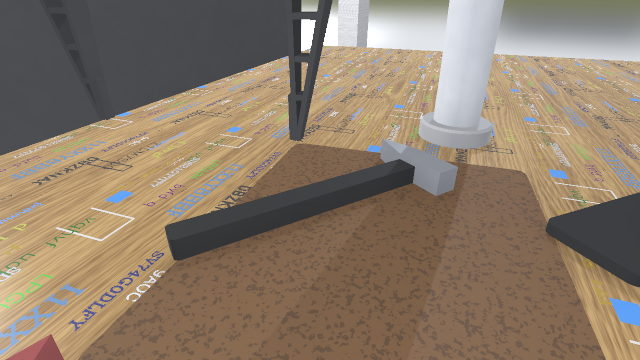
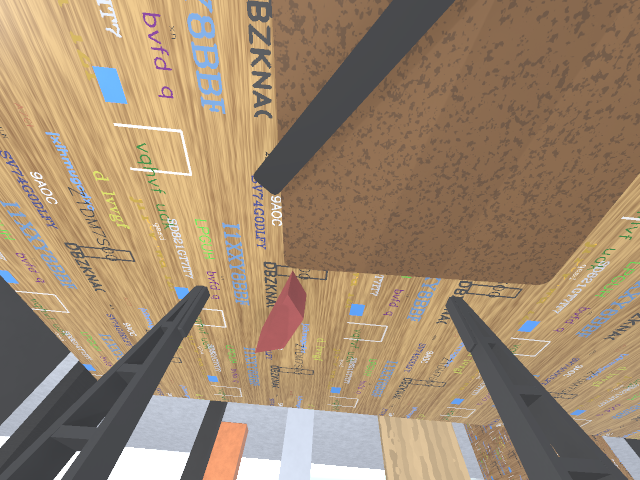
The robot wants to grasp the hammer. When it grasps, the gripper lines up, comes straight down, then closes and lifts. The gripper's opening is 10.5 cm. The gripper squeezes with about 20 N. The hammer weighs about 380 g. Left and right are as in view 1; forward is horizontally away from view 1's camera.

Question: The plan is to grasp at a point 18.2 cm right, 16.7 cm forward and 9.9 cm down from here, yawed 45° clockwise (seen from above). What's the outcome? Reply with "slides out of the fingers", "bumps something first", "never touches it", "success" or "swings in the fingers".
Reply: never touches it
